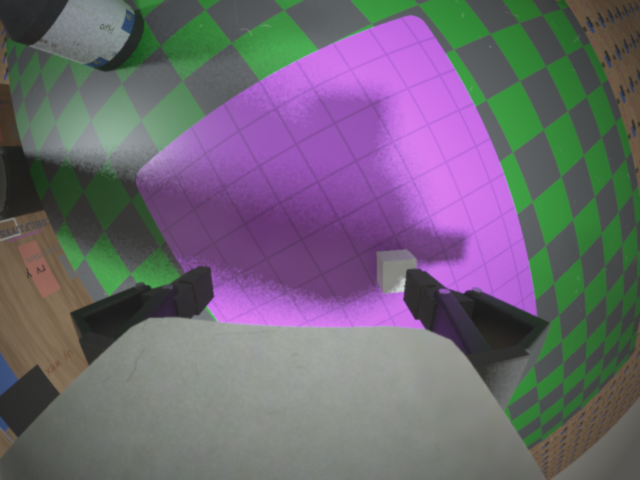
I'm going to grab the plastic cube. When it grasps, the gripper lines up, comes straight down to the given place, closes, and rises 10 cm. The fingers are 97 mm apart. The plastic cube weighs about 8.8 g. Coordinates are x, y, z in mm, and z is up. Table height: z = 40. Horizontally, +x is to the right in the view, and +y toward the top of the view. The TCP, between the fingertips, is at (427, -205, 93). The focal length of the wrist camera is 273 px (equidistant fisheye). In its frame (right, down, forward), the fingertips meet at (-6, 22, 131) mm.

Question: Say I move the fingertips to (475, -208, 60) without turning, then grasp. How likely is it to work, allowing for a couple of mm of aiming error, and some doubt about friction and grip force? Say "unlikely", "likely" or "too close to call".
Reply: too close to call

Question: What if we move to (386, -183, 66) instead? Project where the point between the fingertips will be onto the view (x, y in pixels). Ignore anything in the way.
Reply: (238, 230)

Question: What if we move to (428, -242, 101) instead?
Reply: (309, 355)
